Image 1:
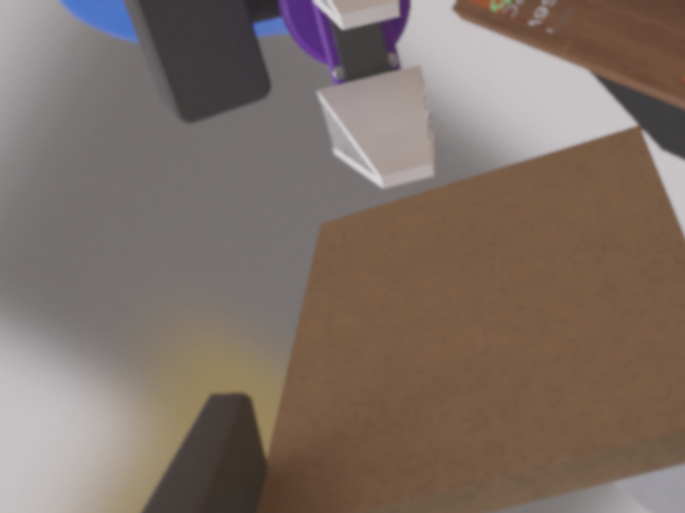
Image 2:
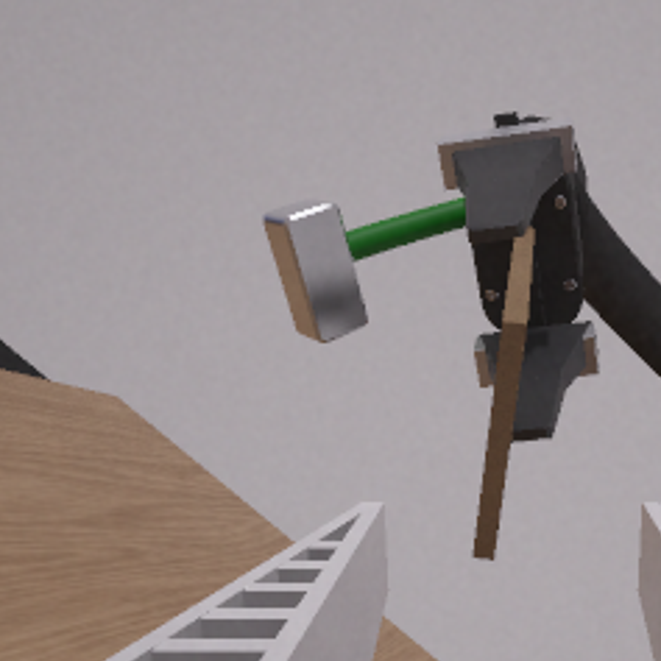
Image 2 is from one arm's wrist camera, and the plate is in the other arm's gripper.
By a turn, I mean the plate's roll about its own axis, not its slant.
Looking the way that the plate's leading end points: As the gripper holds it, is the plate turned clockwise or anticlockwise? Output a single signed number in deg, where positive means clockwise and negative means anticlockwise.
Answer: -16
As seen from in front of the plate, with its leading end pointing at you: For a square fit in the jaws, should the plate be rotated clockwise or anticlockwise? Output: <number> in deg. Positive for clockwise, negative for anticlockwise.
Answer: -16
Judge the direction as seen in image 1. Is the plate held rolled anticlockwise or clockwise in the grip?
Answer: Anticlockwise
